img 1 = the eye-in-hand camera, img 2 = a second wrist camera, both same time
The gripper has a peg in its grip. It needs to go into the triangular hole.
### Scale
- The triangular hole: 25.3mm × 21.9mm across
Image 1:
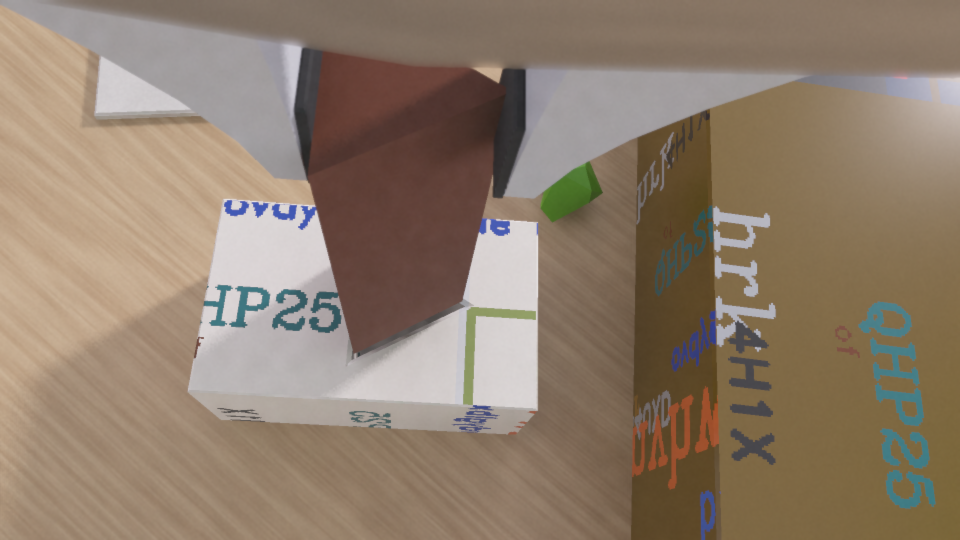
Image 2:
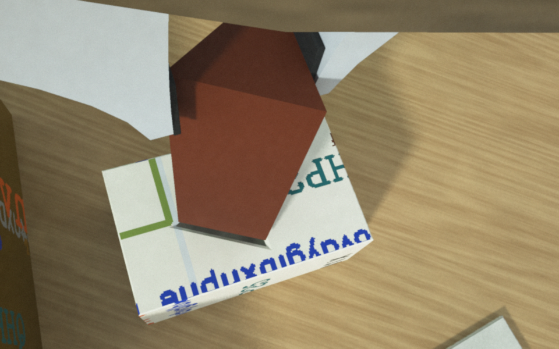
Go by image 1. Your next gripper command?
It's lined up and straight, so guide it straight in.
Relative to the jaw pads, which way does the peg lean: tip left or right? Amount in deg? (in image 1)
1° right
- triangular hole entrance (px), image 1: (393, 300)
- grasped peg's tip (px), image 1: (393, 297)
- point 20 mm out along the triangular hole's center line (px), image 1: (393, 262)
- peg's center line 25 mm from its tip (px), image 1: (391, 250)
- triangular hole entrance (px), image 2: (227, 210)
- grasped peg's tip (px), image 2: (227, 207)
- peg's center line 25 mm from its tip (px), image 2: (233, 173)
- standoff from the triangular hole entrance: 2.3 mm
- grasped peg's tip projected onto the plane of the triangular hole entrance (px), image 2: (227, 209)
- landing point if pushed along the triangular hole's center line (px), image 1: (393, 301)
